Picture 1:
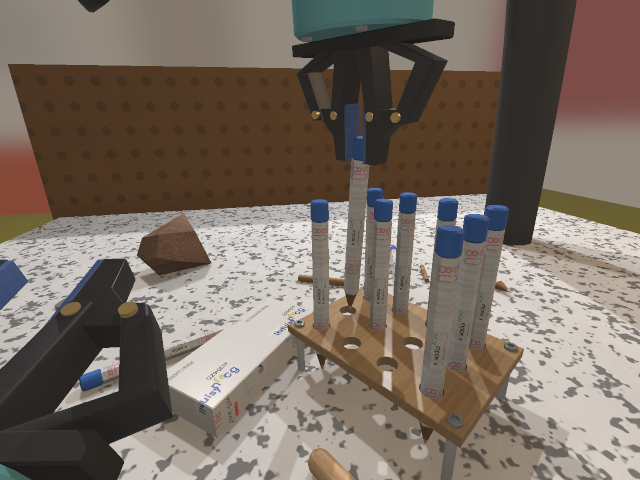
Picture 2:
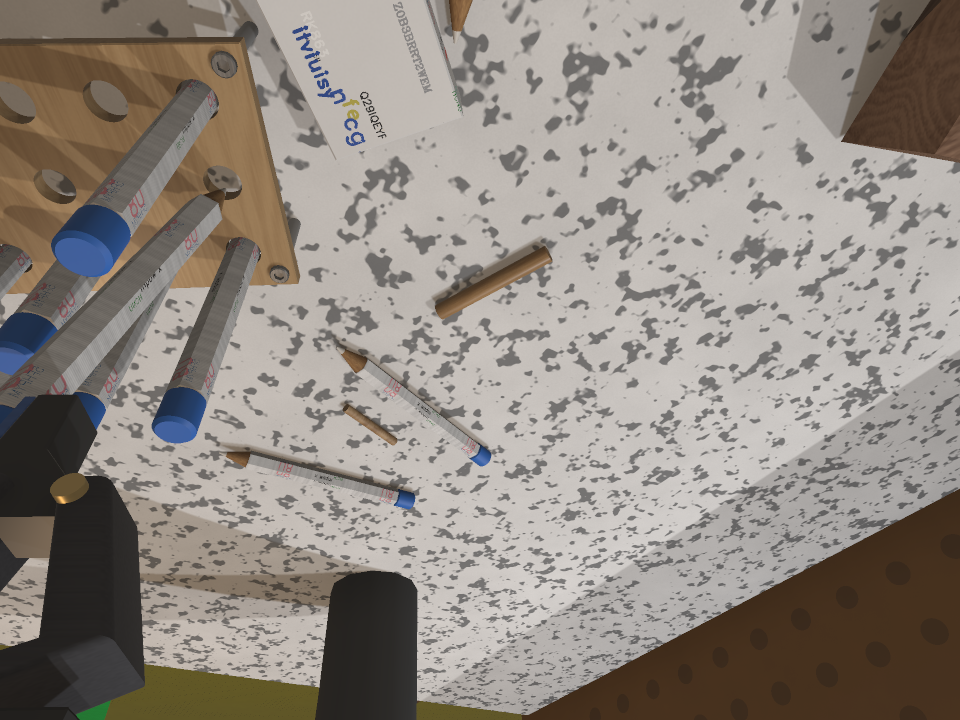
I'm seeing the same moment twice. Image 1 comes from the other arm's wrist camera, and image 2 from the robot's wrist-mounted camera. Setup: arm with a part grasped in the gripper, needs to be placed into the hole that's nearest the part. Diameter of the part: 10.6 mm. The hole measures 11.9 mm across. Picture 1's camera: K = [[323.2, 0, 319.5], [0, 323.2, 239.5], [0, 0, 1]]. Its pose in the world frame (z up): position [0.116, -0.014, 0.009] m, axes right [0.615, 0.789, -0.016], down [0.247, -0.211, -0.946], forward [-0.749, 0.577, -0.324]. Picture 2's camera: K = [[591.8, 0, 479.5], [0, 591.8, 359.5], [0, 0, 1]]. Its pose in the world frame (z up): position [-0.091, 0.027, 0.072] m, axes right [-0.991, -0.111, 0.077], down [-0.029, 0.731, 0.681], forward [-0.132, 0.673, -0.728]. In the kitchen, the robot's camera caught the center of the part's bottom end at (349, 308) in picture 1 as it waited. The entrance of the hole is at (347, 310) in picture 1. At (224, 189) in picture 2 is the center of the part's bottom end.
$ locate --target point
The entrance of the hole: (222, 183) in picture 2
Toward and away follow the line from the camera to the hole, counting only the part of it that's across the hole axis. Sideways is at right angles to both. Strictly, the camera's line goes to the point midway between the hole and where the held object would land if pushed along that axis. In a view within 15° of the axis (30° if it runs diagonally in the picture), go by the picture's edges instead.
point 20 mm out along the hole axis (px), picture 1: (348, 285)
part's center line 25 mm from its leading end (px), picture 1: (351, 279)
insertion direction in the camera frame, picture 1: [0.02, 0.95, 0.32]
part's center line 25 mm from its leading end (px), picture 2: (192, 223)
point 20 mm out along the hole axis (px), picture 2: (206, 214)
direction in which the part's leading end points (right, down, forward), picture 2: [0.04, -0.63, 0.78]
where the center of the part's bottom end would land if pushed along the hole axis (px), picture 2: (224, 189)
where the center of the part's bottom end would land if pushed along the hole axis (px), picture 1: (349, 309)

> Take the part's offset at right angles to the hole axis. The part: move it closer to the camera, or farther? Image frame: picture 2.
Closer

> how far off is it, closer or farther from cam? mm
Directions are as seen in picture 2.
farther, 1.6 mm

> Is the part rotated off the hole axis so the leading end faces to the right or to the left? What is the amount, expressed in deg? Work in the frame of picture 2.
7.9° right
